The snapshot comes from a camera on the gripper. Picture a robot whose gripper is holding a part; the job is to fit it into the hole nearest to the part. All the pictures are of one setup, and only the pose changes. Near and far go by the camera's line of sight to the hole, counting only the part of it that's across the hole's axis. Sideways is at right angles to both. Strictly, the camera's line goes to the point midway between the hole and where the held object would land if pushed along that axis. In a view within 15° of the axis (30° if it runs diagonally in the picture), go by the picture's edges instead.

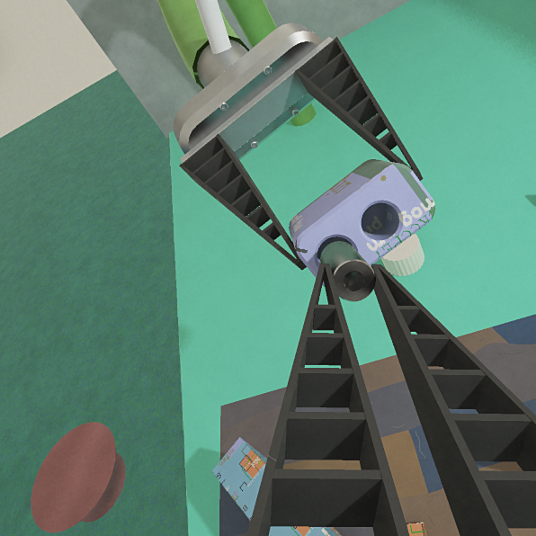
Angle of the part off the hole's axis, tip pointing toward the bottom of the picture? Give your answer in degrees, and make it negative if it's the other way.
0.3
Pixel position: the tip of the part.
(338, 259)

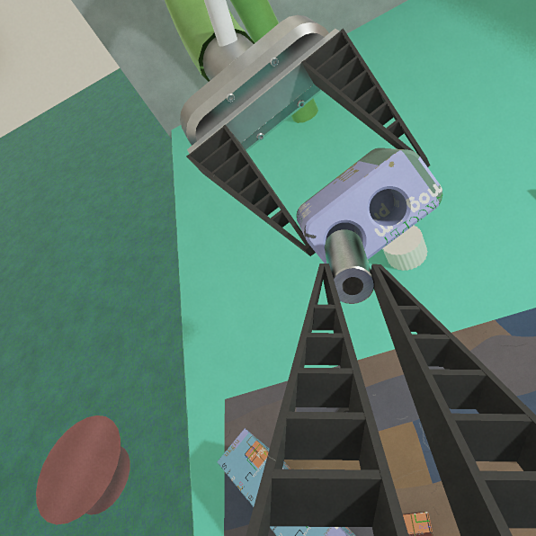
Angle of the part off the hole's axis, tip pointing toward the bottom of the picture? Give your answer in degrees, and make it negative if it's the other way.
-13.8
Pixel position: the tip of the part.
(343, 246)

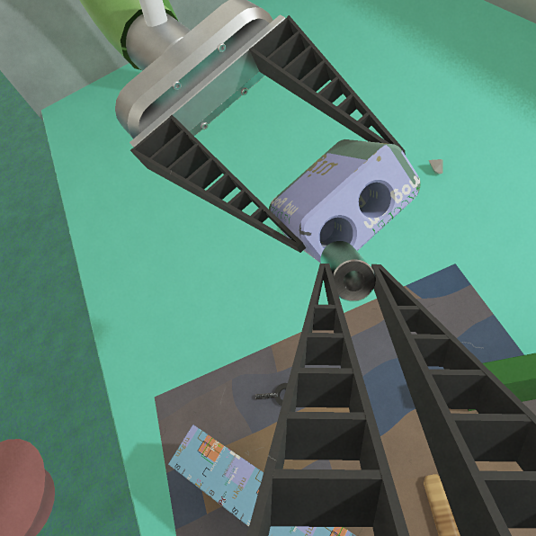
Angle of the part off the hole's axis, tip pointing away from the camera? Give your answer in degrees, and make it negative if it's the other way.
15.5
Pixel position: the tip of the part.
(339, 259)

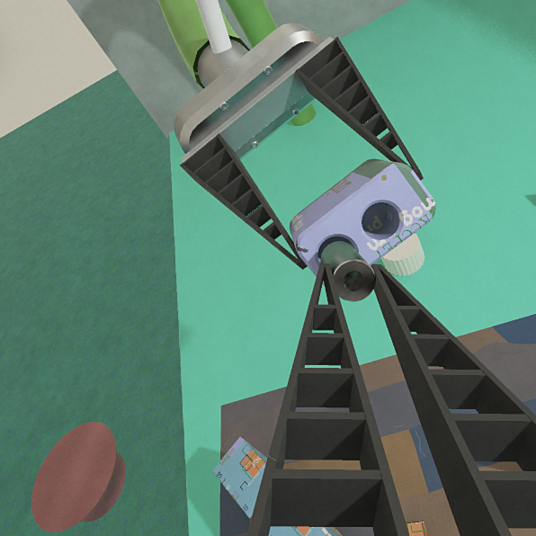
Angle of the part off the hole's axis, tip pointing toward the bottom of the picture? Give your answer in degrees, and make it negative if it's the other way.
0.3
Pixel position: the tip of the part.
(339, 259)

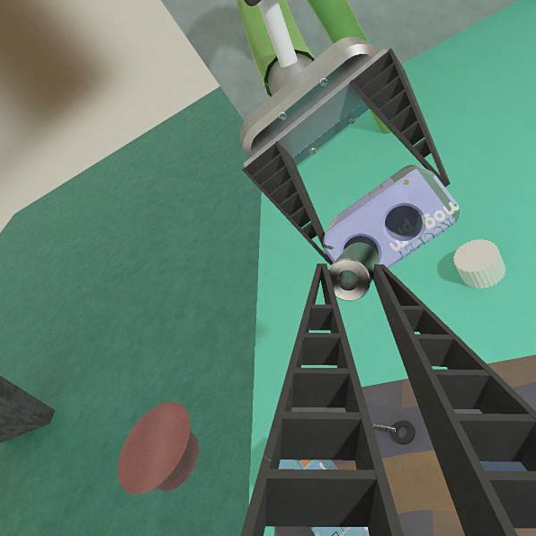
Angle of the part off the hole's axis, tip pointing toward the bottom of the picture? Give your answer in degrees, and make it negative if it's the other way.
0.2
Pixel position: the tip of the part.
(360, 260)
